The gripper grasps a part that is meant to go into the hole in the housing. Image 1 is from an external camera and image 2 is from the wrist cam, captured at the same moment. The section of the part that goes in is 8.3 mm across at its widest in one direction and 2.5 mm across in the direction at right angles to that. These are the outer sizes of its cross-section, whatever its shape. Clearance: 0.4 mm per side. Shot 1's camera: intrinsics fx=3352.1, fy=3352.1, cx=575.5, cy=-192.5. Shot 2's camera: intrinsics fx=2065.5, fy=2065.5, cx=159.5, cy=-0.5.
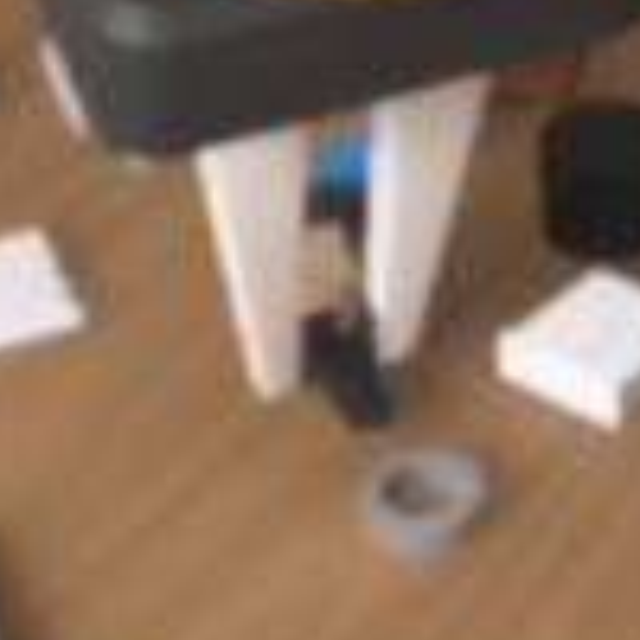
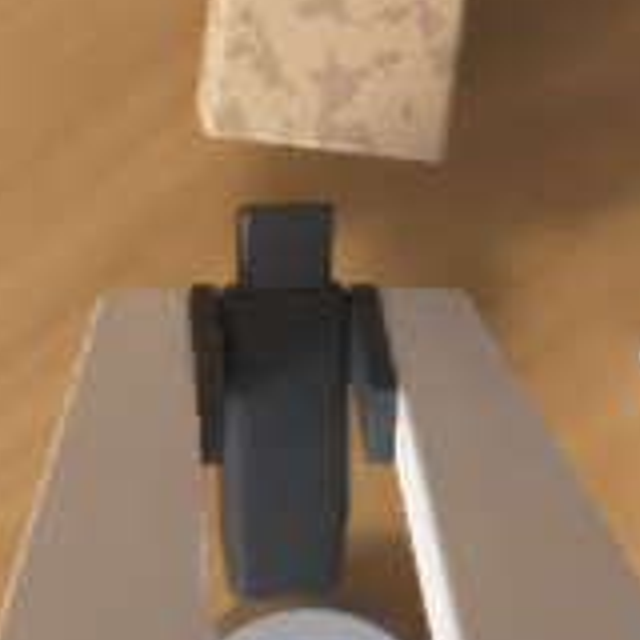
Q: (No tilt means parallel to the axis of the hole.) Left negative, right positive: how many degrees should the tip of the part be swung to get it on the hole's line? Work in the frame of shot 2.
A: 7°
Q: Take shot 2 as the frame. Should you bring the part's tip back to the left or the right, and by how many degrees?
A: The right, 7°
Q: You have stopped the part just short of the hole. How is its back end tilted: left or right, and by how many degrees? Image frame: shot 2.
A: Right, 7°
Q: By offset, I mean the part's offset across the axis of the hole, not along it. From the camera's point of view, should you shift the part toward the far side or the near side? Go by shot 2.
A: The far side
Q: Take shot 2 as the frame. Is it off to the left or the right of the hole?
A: left
